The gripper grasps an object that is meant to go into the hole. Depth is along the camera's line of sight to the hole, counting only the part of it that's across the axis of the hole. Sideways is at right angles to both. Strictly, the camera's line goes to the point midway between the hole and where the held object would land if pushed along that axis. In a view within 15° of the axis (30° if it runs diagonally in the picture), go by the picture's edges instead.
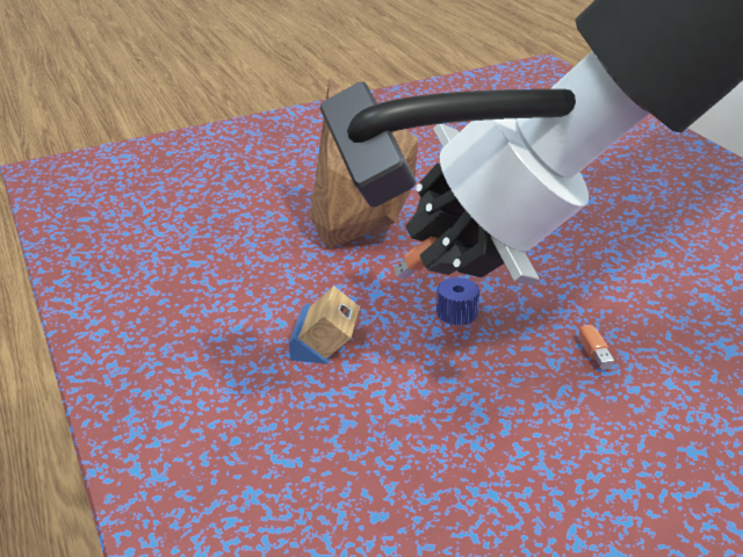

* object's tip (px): (399, 273)
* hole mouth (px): (345, 310)
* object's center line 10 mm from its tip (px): (409, 264)
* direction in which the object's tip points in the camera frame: [-0.62, 0.49, 0.62]
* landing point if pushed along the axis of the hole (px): (350, 314)
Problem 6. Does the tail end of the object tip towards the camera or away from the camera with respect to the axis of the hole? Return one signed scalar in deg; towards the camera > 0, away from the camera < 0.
+6.8
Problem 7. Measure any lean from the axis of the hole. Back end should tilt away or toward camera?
away
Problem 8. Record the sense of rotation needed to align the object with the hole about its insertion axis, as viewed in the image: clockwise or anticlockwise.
clockwise
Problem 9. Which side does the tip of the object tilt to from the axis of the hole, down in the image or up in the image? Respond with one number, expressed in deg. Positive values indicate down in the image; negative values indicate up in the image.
-2.2
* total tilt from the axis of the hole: 7.2°
